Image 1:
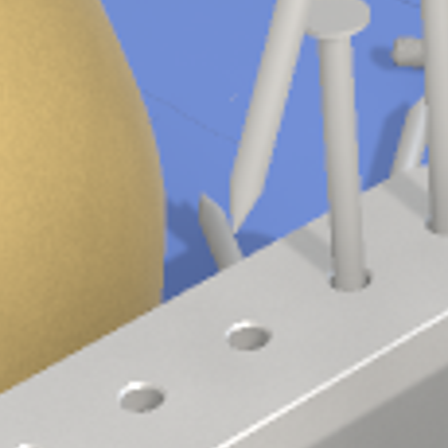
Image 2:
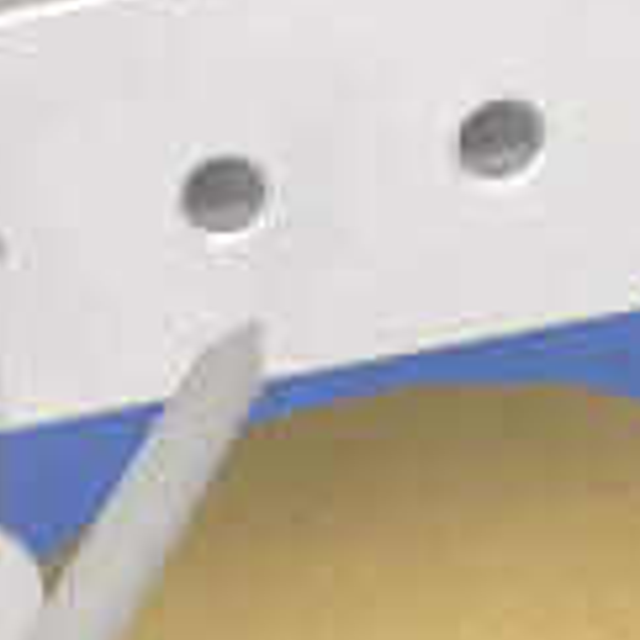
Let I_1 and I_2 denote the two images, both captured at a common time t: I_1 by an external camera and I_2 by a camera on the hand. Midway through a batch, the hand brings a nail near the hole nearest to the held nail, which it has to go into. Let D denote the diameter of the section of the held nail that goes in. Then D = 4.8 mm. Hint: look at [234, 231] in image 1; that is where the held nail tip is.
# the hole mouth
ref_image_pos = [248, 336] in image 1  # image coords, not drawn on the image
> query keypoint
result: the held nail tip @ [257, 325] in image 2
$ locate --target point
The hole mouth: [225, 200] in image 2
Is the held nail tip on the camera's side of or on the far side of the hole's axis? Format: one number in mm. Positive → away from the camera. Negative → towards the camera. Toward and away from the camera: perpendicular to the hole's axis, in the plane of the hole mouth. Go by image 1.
0

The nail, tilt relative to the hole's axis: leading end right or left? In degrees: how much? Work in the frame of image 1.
17.9° left

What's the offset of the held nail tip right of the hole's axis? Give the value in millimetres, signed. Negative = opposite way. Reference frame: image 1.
-1

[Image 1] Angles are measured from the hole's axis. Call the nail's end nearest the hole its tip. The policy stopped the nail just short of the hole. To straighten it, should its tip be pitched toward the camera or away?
Its tip should be pitched away from the camera.
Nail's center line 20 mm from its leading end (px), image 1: [267, 104]
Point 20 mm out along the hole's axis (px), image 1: [238, 223]
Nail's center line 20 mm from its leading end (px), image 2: [170, 472]
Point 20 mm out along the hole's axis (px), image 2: [247, 333]
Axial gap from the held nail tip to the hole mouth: 19 mm
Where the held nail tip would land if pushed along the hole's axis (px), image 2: [235, 200]
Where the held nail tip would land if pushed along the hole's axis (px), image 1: [243, 337]

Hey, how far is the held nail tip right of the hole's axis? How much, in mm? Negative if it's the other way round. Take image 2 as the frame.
1

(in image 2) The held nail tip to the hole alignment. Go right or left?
Left

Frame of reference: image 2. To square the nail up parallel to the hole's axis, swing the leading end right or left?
Left

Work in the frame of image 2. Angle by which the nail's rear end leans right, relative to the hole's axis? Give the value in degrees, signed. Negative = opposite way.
-19.8
